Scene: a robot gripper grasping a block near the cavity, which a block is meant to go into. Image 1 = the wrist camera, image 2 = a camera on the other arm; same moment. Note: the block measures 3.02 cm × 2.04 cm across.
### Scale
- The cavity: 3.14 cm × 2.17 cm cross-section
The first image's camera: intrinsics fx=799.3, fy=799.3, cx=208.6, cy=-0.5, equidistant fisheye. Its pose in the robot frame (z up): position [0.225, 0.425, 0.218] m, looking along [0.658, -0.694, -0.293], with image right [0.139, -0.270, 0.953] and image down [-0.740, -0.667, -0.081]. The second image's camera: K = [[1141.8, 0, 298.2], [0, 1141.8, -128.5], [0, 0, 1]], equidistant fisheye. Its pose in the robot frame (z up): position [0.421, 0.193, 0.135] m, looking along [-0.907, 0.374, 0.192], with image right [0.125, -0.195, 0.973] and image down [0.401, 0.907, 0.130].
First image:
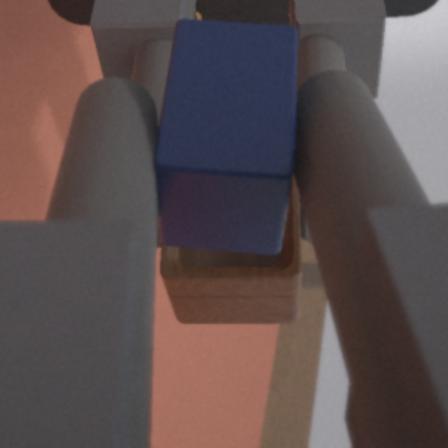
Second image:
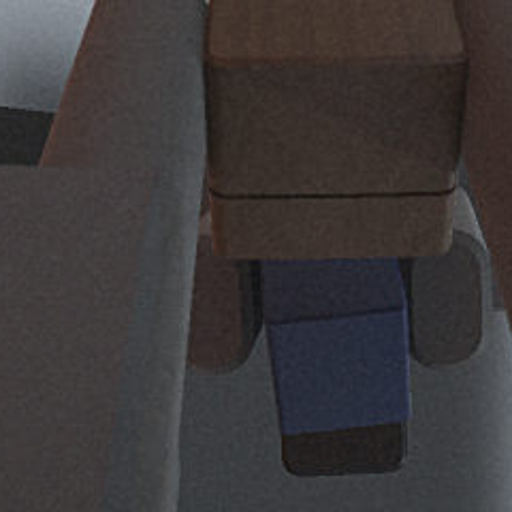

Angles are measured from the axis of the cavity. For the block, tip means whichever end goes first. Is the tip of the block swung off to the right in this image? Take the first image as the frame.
No.

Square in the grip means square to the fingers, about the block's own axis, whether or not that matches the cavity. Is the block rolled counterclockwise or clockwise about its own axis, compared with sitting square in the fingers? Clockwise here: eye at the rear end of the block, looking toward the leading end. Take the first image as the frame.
Clockwise

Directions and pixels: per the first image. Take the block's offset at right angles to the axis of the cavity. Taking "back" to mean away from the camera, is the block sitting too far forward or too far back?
too far forward

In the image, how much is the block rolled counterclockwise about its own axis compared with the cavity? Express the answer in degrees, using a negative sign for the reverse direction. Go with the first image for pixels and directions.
-3

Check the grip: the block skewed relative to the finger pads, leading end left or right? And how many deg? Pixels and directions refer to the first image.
0 degrees

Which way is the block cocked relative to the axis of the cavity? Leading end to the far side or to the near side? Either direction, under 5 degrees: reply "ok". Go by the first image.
ok
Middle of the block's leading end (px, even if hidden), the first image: [227, 177]
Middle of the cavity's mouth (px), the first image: [231, 195]
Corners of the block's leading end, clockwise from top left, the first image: [182, 109], [284, 116], [277, 253], [163, 244]
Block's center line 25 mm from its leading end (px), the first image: [230, 92]
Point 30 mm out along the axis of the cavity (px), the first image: [222, 117]
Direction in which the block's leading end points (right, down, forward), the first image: [0.00, 0.70, 0.71]
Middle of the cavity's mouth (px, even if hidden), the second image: [326, 161]
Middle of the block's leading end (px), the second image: [326, 248]
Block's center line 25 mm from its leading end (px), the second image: [335, 361]
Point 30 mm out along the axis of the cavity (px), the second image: [322, 318]
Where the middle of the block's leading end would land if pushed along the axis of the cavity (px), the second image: [329, 120]
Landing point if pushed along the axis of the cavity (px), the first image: [234, 235]
